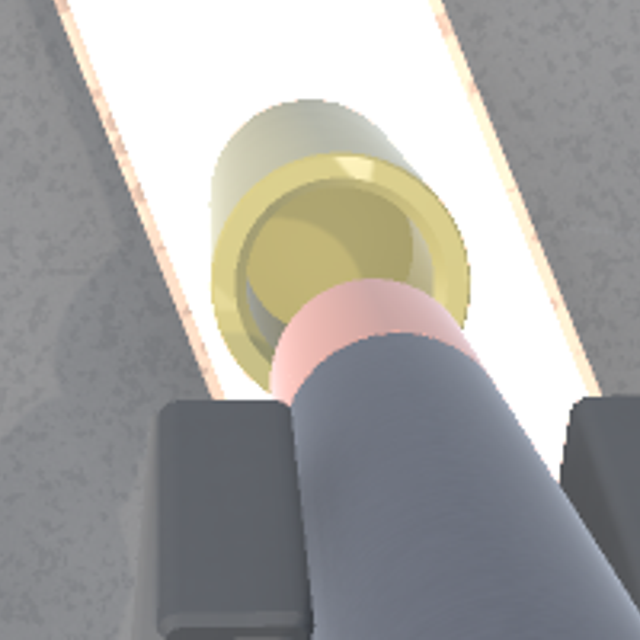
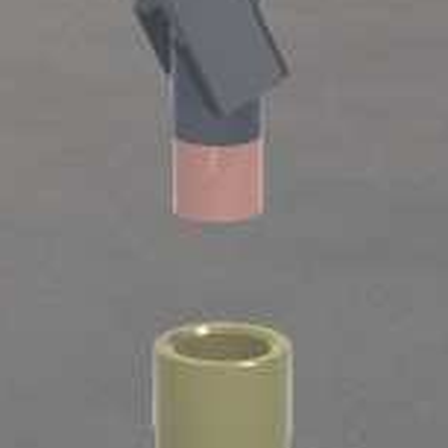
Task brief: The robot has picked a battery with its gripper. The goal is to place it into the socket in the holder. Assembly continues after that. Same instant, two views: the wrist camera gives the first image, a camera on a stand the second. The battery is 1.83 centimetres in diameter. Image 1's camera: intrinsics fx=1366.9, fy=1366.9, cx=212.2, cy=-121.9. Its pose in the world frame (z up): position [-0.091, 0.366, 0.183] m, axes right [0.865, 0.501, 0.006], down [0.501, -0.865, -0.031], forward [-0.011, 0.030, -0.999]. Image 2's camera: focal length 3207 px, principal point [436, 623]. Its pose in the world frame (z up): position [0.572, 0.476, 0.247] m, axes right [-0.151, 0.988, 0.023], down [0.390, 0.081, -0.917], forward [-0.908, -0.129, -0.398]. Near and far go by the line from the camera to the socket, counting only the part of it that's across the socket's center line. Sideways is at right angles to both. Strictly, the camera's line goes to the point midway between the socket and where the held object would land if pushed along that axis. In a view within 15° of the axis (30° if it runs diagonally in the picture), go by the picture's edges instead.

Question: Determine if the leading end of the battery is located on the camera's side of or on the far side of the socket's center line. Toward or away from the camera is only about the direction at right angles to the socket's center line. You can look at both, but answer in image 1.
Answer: Far side

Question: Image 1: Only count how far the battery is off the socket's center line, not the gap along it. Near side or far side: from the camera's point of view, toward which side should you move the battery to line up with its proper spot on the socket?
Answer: Near side

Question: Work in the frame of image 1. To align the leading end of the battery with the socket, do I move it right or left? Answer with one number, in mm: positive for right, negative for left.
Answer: 0

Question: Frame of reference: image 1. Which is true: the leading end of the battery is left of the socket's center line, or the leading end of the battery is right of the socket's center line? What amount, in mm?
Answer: 0 mm
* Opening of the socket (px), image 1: [341, 284]
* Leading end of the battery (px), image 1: [372, 380]
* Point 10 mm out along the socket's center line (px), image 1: [350, 310]
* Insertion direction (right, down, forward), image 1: [-0.01, 0.03, 1.00]
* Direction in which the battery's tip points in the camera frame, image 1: [-0.01, 0.03, 1.00]
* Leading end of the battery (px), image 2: [217, 211]
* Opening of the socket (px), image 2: [222, 343]
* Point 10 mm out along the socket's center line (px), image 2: [222, 297]
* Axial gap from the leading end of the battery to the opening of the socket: 29 mm
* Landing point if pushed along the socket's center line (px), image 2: [218, 343]
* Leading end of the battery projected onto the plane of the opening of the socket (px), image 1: [340, 292]

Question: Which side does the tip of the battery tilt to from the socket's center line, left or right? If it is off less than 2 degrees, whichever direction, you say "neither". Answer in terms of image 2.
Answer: neither
